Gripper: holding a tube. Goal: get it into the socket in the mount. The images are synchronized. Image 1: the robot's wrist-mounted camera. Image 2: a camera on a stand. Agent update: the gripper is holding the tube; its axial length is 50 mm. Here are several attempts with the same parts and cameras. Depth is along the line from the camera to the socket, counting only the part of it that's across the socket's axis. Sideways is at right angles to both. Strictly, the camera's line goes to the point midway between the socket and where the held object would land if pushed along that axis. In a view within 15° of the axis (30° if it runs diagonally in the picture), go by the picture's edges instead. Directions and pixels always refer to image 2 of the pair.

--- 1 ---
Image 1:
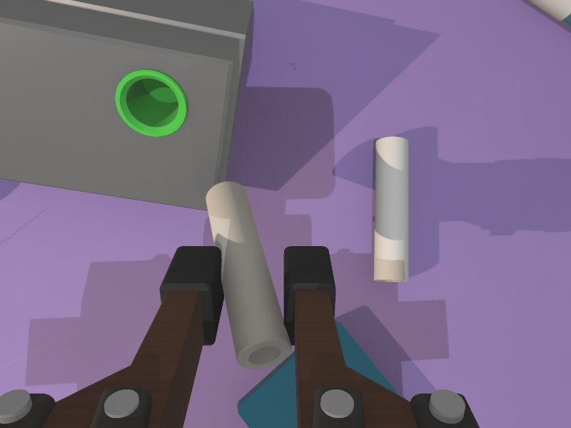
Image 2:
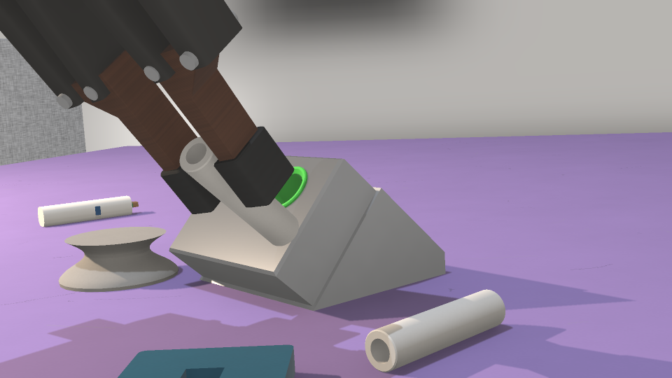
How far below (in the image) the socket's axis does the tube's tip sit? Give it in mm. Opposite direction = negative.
11
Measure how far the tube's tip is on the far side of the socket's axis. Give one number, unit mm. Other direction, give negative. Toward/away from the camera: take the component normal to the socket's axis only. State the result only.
-29
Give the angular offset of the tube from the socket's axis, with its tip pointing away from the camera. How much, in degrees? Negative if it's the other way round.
16
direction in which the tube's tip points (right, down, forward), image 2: [0.44, 0.47, 0.77]

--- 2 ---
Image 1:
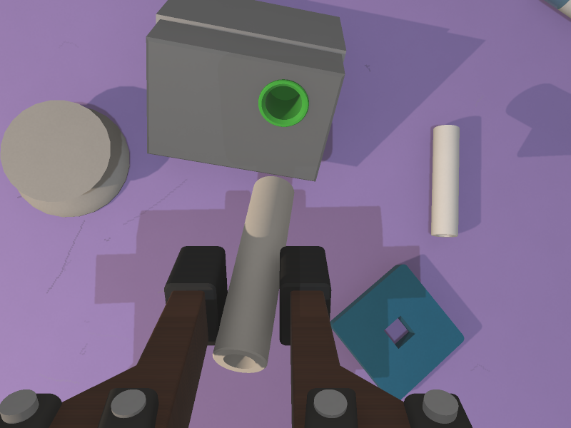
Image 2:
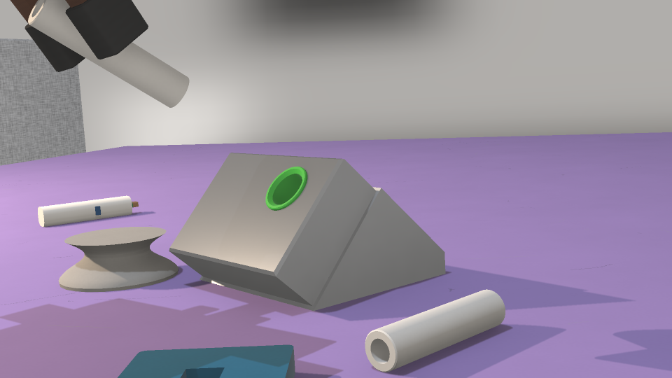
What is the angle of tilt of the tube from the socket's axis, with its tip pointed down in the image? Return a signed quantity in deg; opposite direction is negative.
-10
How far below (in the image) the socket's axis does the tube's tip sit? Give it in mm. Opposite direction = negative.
0
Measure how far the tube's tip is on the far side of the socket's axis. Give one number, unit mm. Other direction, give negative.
1
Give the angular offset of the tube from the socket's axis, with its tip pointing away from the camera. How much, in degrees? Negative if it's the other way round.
0
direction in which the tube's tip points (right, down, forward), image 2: [0.71, 0.43, 0.56]
